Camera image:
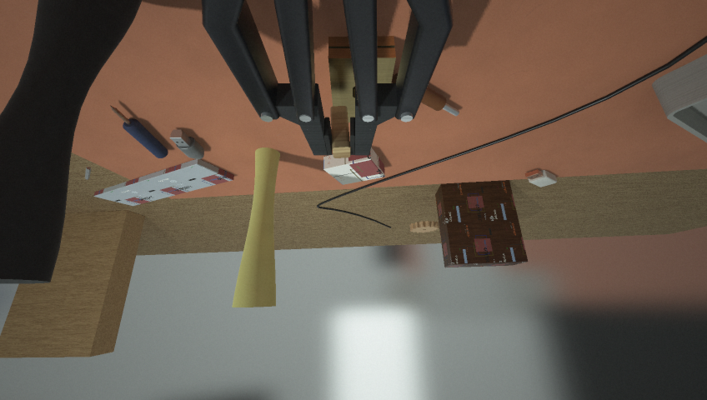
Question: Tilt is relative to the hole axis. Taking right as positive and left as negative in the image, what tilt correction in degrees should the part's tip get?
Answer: 3°

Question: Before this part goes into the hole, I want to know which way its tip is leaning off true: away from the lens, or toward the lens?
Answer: Away from the lens

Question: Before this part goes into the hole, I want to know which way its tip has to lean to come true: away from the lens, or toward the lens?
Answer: Toward the lens

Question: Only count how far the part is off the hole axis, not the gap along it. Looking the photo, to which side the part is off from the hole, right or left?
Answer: Left

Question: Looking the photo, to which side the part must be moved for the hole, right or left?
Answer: Right

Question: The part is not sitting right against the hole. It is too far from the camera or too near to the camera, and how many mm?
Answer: Too far from the camera, by 5 mm.
